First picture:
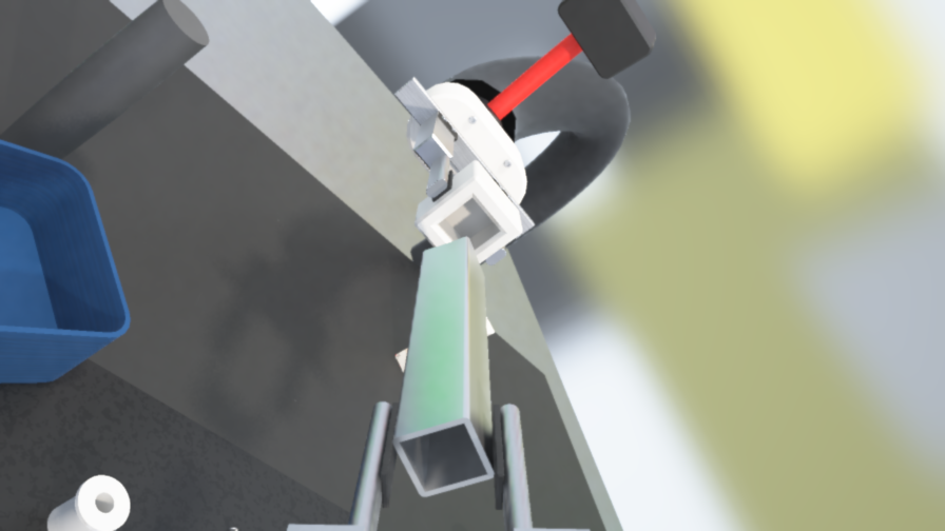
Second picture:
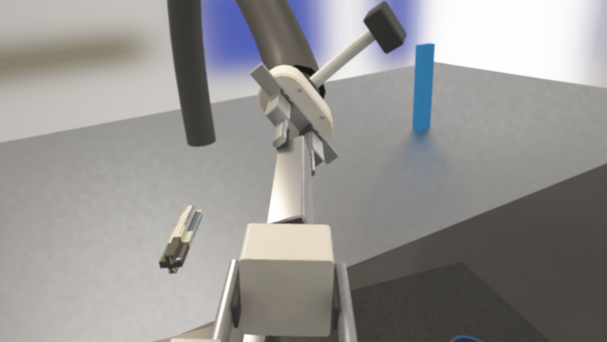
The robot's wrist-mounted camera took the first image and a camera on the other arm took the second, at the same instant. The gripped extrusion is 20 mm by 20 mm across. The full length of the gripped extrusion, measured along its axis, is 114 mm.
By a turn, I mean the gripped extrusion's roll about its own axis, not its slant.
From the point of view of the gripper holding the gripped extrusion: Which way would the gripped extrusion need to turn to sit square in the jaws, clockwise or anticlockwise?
clockwise
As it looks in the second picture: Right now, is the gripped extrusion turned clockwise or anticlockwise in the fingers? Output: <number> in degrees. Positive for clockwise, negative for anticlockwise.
+21.5
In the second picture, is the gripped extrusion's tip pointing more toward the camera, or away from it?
toward
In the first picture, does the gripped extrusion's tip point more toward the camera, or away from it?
away
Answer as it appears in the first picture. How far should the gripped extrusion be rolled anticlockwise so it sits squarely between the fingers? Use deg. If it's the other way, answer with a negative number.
-21.5
